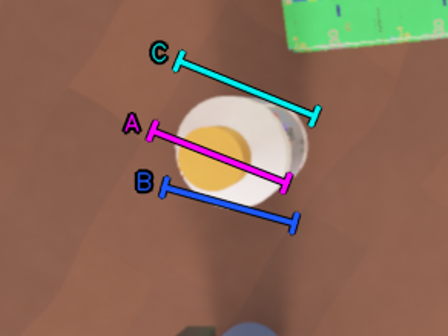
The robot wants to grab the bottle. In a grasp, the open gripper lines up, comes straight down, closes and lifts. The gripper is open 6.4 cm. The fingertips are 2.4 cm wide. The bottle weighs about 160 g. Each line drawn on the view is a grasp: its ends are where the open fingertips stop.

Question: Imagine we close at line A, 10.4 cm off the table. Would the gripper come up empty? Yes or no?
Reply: No
